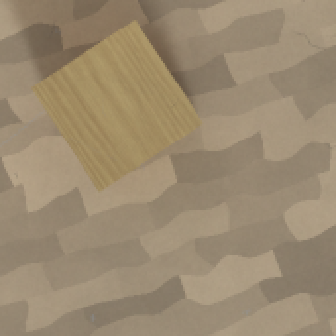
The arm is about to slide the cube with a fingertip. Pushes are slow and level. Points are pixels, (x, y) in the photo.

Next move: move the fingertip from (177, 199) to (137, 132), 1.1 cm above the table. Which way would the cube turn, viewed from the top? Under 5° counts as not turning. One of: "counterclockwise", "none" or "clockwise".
none
